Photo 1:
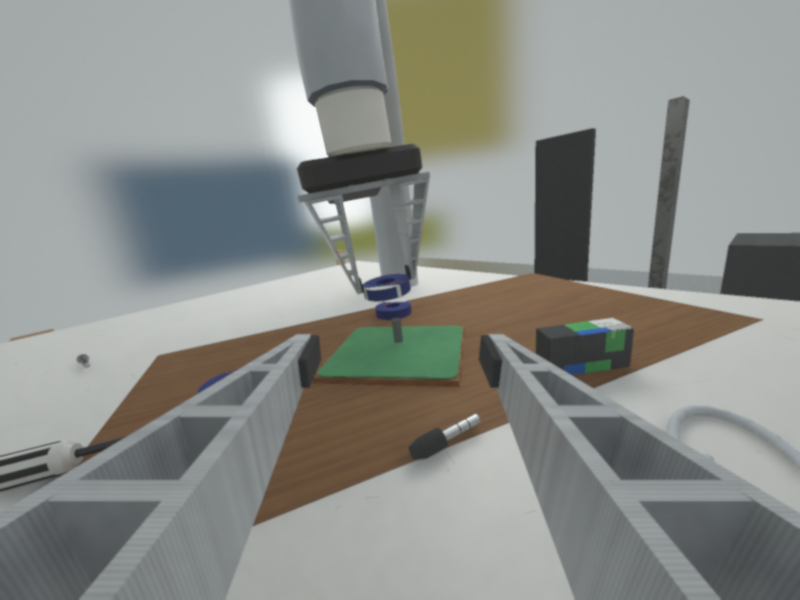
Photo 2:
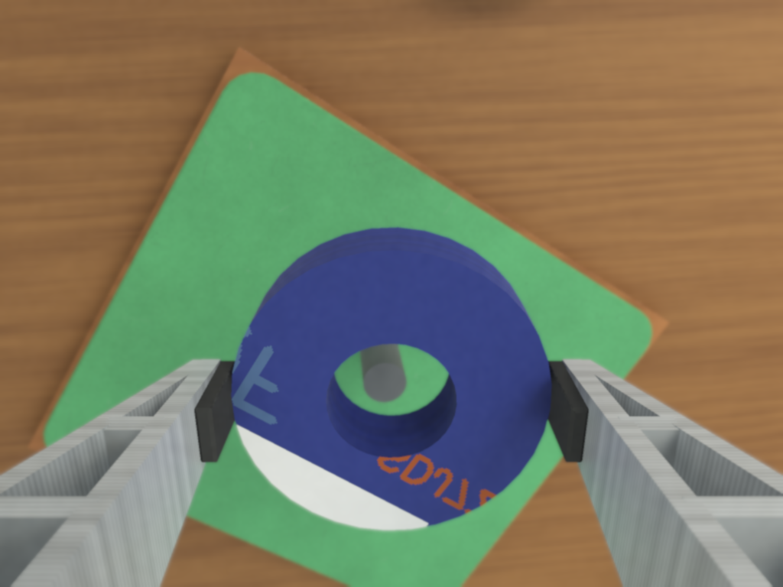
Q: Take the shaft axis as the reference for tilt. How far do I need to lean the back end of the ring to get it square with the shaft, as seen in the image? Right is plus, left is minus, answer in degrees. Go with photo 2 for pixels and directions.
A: 5°
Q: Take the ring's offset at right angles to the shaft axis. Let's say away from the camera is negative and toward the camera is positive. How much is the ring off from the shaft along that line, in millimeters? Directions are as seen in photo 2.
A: +16.3 mm
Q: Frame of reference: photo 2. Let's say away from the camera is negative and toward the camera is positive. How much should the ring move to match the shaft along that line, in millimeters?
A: -16.3 mm
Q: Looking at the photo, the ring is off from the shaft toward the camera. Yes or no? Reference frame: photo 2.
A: Yes
